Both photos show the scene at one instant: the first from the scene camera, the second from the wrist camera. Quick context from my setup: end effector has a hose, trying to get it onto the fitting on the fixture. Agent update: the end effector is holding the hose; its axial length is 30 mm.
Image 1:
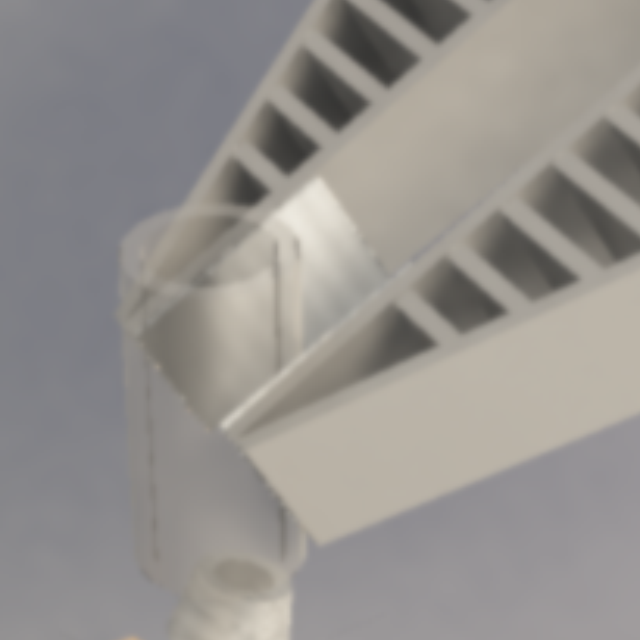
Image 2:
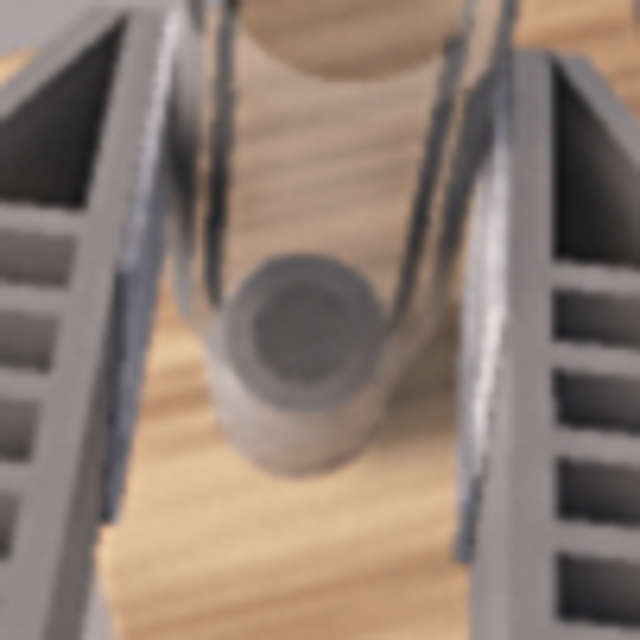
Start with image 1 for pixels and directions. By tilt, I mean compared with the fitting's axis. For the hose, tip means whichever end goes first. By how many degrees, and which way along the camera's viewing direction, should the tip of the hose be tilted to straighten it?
9° toward the camera
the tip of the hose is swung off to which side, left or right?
right
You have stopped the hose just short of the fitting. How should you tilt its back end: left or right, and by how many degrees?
Right, 13°
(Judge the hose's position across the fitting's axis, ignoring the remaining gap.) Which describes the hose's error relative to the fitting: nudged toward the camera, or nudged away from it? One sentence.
It's nudged toward the camera.
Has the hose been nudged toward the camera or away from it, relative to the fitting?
Toward it
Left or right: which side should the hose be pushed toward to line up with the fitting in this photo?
right
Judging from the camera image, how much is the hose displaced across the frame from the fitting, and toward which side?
2.5 mm toward the left
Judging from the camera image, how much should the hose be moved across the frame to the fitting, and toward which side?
2.5 mm toward the right
